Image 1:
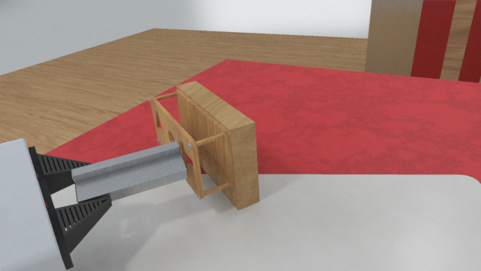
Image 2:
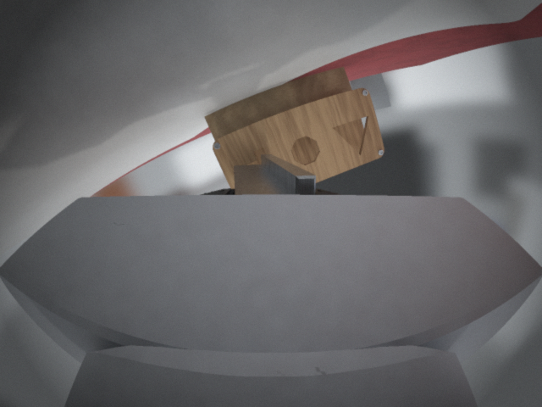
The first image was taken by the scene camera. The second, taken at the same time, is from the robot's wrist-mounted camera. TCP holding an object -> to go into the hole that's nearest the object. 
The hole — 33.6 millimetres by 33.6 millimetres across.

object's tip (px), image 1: (183, 161)
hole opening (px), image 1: (187, 160)
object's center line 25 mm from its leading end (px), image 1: (160, 168)
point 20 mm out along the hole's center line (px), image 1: (169, 166)
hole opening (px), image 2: (253, 171)
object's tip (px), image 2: (252, 173)
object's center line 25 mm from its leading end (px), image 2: (255, 178)
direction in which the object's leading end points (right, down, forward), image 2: [-0.18, -0.30, 0.94]
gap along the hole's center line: 5 mm
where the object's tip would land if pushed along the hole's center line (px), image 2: (252, 171)
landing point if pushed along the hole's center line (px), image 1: (187, 160)
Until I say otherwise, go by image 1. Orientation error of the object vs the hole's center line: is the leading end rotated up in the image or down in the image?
down
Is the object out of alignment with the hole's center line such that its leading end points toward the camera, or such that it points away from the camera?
toward
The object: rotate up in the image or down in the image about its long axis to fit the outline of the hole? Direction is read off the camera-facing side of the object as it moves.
up
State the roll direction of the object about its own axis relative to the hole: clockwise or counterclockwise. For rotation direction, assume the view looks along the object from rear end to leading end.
clockwise
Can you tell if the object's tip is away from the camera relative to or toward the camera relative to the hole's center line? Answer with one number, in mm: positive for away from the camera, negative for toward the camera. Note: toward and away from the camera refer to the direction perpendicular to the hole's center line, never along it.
0
